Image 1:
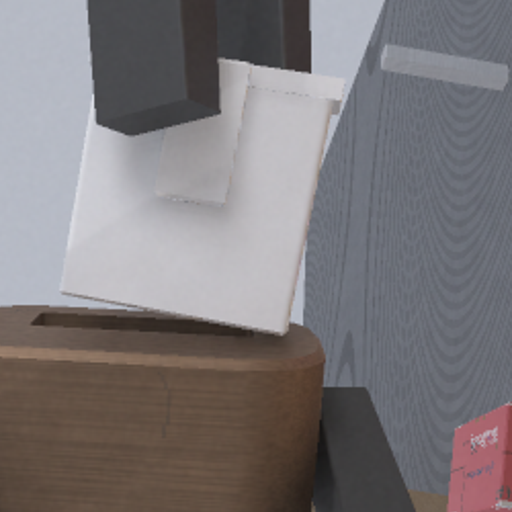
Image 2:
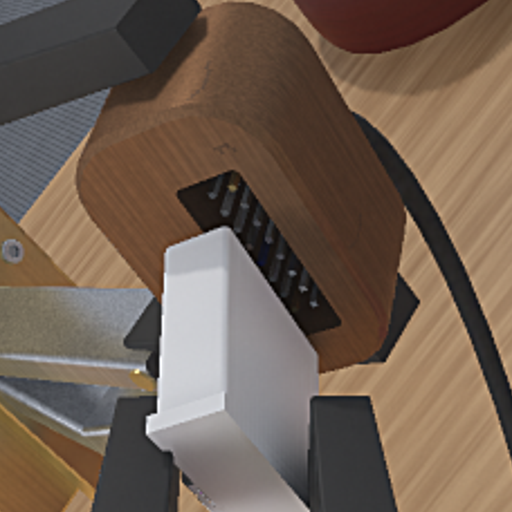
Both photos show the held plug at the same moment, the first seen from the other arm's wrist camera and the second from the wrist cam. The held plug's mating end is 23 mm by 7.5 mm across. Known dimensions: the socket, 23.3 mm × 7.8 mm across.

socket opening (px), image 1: [143, 324]
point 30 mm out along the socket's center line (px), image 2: [200, 483]
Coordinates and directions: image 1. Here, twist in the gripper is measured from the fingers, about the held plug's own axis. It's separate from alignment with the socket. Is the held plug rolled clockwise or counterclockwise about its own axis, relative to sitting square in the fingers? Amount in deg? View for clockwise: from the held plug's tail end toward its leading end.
27° counterclockwise
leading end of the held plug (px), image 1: [174, 314]
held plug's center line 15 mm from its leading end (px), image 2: [245, 412]
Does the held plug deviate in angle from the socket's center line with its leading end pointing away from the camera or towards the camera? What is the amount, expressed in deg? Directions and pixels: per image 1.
8° towards
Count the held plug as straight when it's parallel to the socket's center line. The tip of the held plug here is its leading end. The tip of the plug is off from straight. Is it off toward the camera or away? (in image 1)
toward
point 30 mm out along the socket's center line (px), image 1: [155, 22]
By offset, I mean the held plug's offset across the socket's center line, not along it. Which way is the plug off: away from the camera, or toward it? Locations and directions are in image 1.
toward
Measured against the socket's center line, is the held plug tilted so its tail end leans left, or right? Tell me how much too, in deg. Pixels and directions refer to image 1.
8° right
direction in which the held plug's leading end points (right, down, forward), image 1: [-0.18, 0.97, 0.15]
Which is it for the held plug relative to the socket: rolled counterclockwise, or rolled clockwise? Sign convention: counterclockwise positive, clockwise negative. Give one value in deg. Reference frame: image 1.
-5
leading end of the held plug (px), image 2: [245, 304]
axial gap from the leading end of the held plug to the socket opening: 1.9 mm
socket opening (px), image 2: [262, 261]
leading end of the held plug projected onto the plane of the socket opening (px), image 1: [173, 332]
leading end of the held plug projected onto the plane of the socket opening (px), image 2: [248, 292]
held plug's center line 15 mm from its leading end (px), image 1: [201, 165]
